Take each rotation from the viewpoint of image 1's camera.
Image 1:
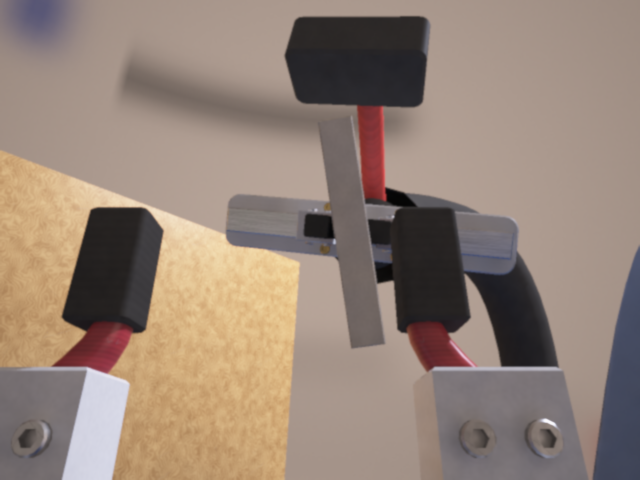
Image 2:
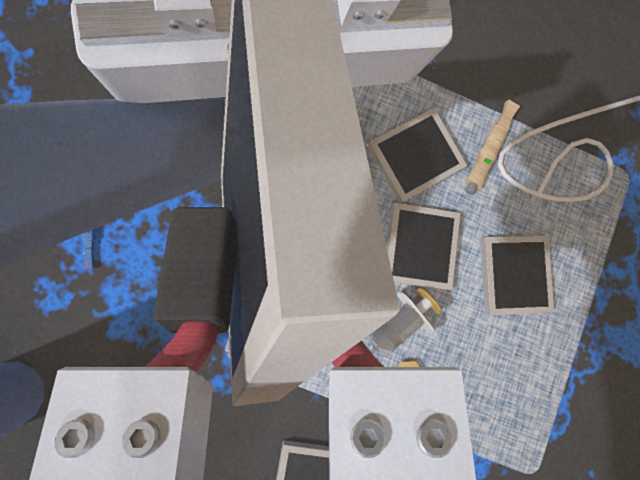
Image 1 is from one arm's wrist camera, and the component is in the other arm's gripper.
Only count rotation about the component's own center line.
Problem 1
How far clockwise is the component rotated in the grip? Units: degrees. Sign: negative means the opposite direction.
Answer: -14
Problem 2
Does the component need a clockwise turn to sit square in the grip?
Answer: Yes
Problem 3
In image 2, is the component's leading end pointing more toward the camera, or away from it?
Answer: Away
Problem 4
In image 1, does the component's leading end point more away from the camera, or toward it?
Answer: Toward
